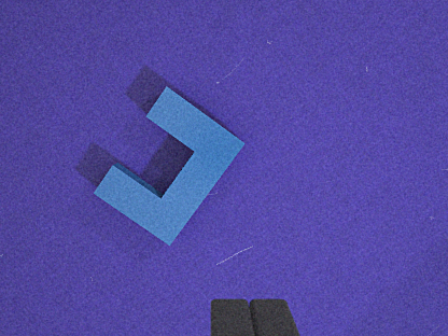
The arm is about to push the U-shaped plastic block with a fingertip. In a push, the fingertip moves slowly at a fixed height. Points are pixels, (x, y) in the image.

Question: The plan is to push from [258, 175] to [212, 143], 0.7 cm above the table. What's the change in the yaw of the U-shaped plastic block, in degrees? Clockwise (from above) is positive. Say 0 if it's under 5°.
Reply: -25
